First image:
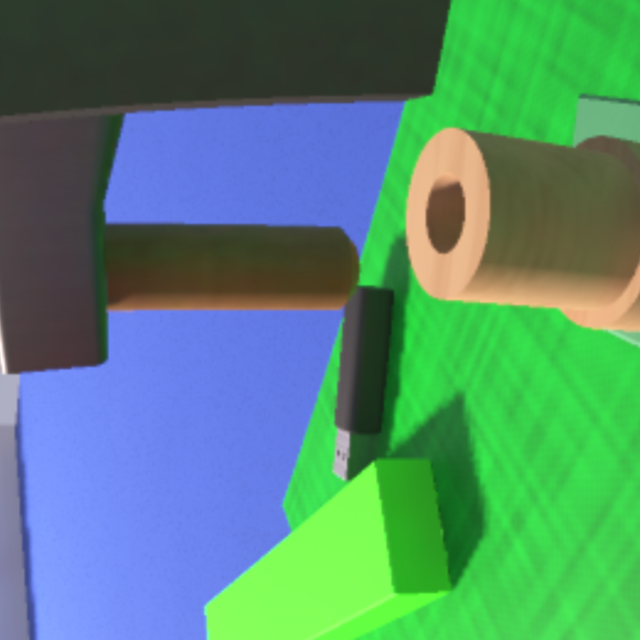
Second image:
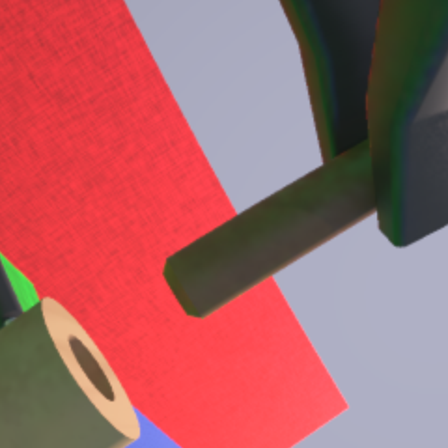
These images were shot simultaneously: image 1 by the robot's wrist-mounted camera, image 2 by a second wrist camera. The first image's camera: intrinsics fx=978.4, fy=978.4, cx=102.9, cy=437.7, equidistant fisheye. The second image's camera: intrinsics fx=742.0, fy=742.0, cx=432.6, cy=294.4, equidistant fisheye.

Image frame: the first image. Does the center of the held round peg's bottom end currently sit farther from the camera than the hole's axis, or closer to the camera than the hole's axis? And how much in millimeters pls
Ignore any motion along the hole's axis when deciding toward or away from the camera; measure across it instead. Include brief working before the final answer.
The first image: tip at [349, 268], hole at [445, 213]
The second image: tip at [174, 294], hole at [91, 367]
Let g be the gap along the axis, d the offset away from the first image's camera, and s the offset downward in the first image
s ≈ 6.7 mm
In the first image it looks 9.3 mm out along the axis: 0.87 g + 0.48 d - 0.02 s = 9.3
In the second image it looks -1.5 mm across the axis (down is positive): 1.0 d + 0.1 s = -1.5
Solving: g = 12.0 mm, d = -2.2 mm
Answer: Closer, 2.2 mm

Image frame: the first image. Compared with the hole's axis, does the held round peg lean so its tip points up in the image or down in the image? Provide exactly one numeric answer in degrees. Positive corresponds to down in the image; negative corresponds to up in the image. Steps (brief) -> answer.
Tip at [349, 268]
20 mm back along its center line: [157, 266]
If it were straight, that would be at [159, 258]
The difference has a component of 9.0 px down in the image
At about 10.24 px/mm, that's 9.0 / 10.24 = 0.9 mm
Its tail end leans asin(0.9 / 20) = 3° that way, so its tip points up in the image
Answer: -3

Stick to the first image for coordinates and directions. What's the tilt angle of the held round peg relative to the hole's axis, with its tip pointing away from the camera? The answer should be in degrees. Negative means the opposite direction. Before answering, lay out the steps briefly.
Tip at [349, 268]
20 mm back along its center line: [157, 266]
If it were straight, that would be at [159, 258]
The difference has a component of 1.3 px farther from the camera
At about 2.28 px/mm, that's 1.3 / 2.28 = 0.6 mm
Its tail end leans asin(0.6 / 20) = 2° that way, so its tip points closer to the camera
Answer: -2

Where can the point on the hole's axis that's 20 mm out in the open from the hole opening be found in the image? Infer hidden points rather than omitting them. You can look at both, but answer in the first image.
[272, 197]

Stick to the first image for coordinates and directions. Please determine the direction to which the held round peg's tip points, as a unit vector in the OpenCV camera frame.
[0.99, -0.03, 0.13]

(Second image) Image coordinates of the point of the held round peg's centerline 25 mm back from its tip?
[348, 189]

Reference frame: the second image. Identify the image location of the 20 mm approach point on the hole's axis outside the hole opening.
[237, 267]

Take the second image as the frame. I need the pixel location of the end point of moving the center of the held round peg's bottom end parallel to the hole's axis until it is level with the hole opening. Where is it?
[94, 350]

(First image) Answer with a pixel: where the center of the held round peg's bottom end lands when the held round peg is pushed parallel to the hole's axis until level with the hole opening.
[450, 275]
